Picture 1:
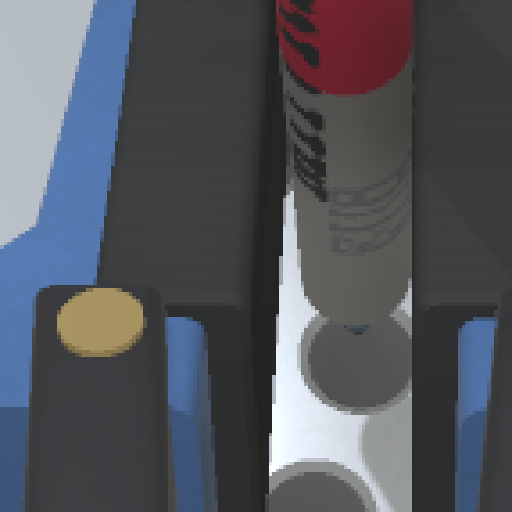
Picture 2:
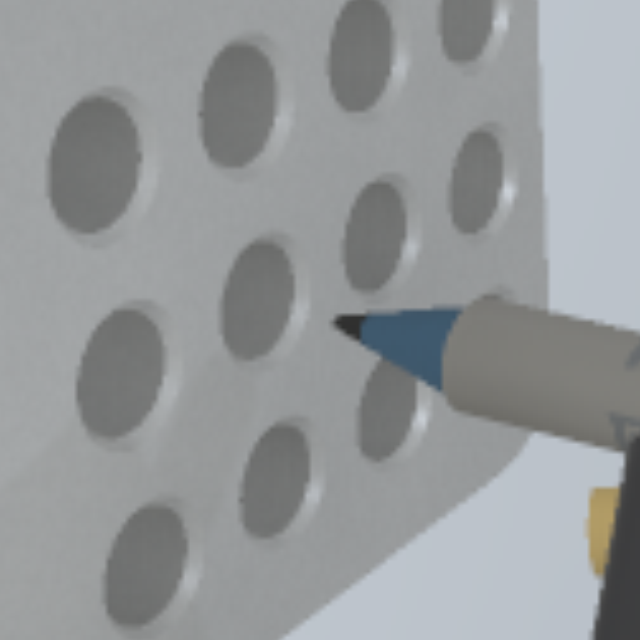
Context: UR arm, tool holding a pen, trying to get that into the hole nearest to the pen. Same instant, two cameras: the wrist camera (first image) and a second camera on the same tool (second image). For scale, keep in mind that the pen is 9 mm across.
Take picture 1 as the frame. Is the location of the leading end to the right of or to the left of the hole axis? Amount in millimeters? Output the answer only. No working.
Left, 0.1 mm

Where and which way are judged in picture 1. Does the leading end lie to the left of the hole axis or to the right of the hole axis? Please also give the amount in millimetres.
Left, 0.1 mm

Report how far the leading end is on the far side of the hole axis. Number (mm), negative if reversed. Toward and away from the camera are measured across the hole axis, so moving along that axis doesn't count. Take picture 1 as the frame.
-0.7

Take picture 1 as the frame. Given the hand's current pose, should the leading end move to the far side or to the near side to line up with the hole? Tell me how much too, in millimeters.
Far side, 0.7 mm

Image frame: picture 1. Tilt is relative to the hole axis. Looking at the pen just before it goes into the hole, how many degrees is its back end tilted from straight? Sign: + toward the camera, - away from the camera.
+1.6°

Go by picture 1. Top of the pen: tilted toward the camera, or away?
Toward

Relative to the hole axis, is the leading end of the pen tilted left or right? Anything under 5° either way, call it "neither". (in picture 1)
neither

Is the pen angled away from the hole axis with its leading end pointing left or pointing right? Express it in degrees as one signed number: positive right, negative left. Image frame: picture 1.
-0.8
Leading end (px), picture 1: (358,330)
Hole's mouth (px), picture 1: (361,354)
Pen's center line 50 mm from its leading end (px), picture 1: (347,54)
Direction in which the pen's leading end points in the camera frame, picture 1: [-0.02, 0.48, 0.88]
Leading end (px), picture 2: (336,321)
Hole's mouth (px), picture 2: (266,302)
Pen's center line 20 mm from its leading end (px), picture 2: (563,376)
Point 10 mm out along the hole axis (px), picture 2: (377,324)
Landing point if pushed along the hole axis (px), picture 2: (261,306)
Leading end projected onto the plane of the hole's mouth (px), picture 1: (360,361)

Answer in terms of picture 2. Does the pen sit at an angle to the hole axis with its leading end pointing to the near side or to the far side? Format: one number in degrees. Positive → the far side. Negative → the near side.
0.5
